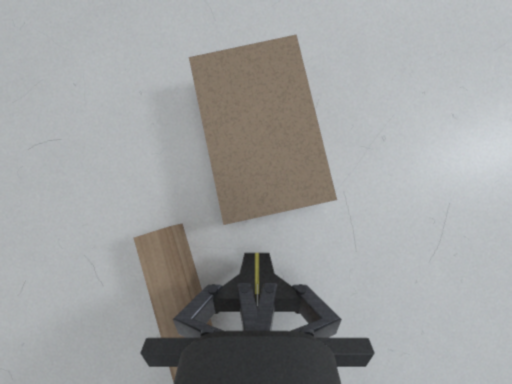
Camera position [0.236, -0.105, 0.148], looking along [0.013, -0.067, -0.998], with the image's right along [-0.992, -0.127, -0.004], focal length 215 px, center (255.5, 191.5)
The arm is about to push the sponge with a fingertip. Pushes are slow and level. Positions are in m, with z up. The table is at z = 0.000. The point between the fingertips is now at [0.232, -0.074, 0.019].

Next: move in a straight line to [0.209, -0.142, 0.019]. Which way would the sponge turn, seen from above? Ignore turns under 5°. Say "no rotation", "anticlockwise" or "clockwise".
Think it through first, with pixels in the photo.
The push goes from [257, 258] to [308, 151].
In the photo, it goes mostly up.
The center of mass is at [260, 134].
The push's line passes right of the center of mass.
Pushing up, right of the center of mass, turns it counterclockwise.
Answer: anticlockwise

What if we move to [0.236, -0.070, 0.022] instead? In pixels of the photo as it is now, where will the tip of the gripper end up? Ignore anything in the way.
[249, 266]

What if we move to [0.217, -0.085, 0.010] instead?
[282, 242]
